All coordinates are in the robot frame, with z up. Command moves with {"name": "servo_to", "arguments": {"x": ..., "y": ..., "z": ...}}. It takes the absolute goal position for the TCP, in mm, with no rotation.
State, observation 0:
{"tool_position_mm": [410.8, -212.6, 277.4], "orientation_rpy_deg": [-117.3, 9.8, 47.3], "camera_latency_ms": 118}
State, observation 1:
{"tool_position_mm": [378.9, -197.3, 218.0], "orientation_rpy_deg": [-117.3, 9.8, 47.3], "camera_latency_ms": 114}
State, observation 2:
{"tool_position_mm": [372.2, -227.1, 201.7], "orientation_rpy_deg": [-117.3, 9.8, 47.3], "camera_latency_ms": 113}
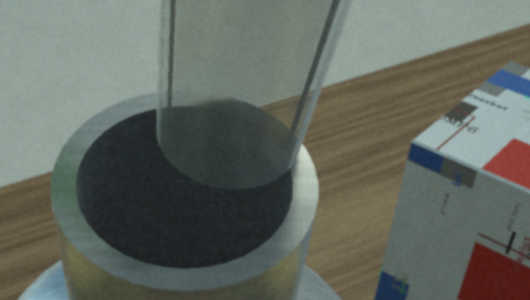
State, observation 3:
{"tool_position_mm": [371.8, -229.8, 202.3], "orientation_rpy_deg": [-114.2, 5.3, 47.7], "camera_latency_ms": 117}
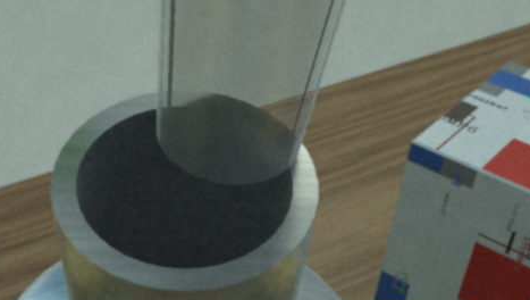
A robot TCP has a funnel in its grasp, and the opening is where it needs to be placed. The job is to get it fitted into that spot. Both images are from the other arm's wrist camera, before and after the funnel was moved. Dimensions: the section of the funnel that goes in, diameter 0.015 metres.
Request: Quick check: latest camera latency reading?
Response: 117 ms
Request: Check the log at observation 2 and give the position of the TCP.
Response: [372.2, -227.1, 201.7]
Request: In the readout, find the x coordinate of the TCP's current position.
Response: 371.8 mm
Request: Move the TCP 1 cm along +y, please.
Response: {"name": "servo_to", "arguments": {"x": 371.8, "y": -219.8, "z": 202.3}}
